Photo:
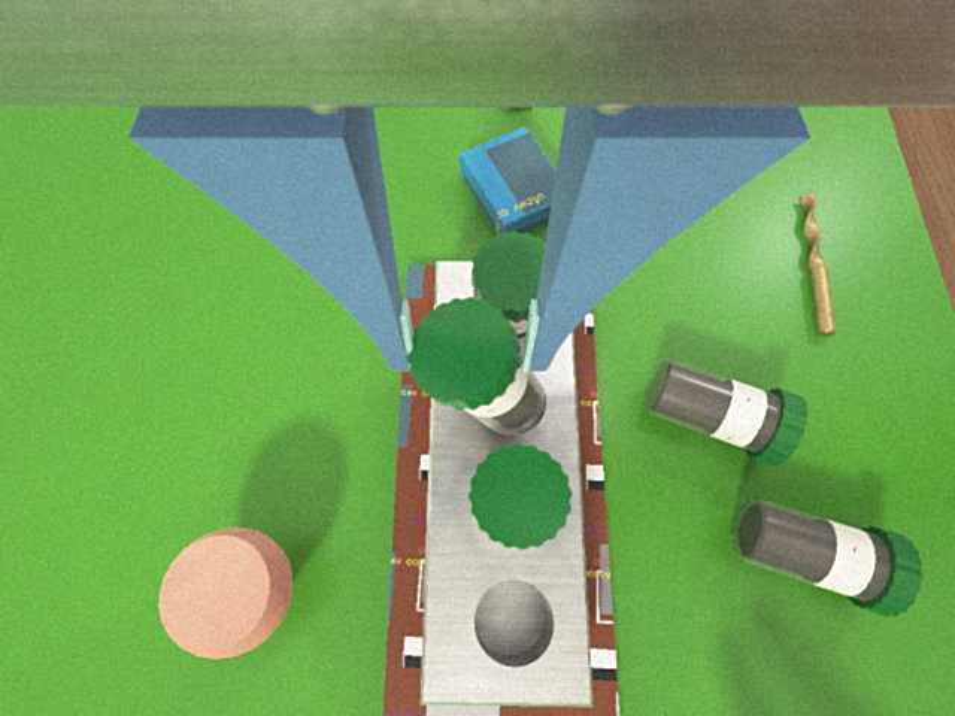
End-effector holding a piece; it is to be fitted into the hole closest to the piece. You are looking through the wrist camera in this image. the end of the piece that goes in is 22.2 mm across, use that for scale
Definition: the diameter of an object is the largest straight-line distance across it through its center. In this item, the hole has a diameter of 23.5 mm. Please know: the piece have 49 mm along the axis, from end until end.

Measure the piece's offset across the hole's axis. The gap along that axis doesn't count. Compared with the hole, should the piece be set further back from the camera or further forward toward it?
Further back
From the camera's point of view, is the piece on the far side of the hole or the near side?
The near side
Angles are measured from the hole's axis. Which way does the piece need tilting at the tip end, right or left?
Left
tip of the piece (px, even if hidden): (511, 401)
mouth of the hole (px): (511, 400)
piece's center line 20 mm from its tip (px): (493, 382)
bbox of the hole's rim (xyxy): [476, 367, 546, 434]
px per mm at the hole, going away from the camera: 2.9
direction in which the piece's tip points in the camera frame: [0.34, 0.33, 0.88]
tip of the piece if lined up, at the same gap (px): (512, 395)
